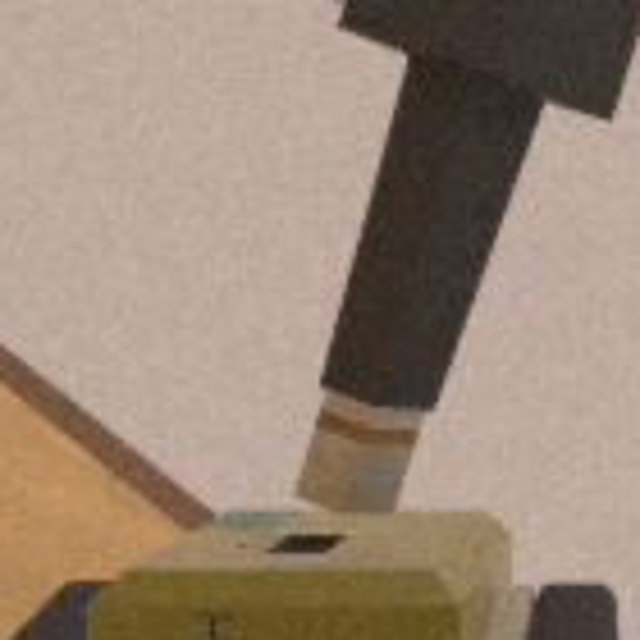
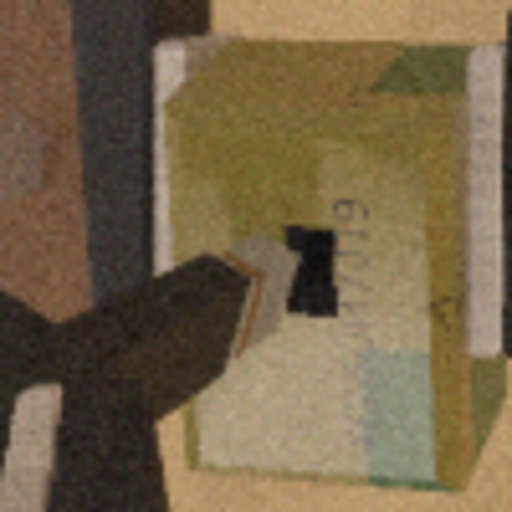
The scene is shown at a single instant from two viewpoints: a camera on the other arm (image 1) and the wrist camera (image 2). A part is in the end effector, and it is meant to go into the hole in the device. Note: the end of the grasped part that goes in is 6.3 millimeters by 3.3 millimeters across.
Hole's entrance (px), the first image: (307, 543)
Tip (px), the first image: (343, 505)
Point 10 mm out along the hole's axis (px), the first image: (306, 374)
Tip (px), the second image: (270, 280)
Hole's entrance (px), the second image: (310, 271)
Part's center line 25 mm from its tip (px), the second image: (40, 419)
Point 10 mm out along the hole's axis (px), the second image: (271, 326)
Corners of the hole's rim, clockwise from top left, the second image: (282, 225), (333, 227), (338, 317), (287, 315)
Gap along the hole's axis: 2.3 mm
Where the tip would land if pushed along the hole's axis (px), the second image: (279, 268)
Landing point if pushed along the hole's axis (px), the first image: (344, 544)
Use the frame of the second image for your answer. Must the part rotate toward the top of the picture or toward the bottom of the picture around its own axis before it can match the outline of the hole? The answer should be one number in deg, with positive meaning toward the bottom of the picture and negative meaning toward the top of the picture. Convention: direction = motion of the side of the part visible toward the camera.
-21
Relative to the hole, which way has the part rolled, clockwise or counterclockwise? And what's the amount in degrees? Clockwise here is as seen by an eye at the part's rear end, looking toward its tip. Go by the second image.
Clockwise, 21°
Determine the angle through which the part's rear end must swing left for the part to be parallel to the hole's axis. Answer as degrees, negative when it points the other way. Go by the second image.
-18
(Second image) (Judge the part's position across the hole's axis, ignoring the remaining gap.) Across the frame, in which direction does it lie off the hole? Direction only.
left
